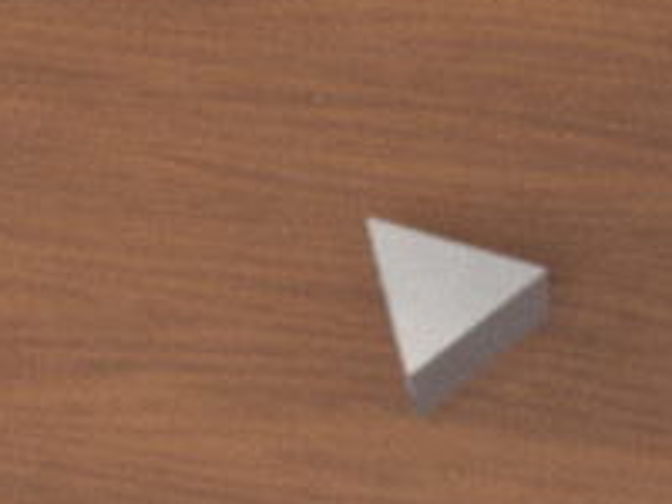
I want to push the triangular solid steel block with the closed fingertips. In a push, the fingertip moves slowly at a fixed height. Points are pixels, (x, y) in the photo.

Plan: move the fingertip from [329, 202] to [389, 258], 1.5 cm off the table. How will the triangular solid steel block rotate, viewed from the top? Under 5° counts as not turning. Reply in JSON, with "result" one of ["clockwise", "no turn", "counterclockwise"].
{"result": "no turn"}
